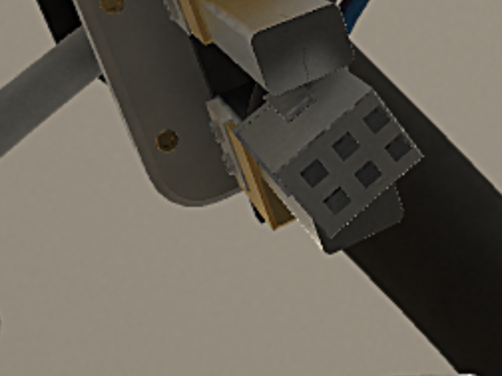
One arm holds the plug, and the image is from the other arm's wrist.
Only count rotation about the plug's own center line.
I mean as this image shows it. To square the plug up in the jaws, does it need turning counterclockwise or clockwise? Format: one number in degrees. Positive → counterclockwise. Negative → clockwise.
-18.6

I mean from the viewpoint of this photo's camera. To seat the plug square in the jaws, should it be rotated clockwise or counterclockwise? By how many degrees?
clockwise, 18.6 degrees

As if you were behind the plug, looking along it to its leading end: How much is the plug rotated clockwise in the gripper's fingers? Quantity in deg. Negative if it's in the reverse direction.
18.6

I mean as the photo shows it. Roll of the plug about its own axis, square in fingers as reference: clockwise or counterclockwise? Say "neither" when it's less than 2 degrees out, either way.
counterclockwise
